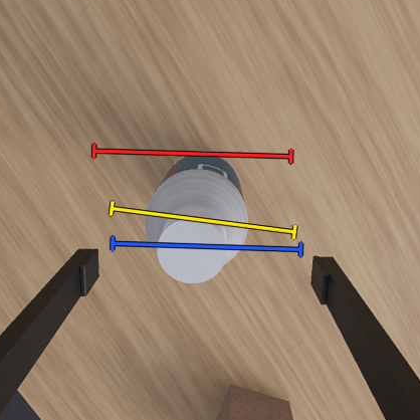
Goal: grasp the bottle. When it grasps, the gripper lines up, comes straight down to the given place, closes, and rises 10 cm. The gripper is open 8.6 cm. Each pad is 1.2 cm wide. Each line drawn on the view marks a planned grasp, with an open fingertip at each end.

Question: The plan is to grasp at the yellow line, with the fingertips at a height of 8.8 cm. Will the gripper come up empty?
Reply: No
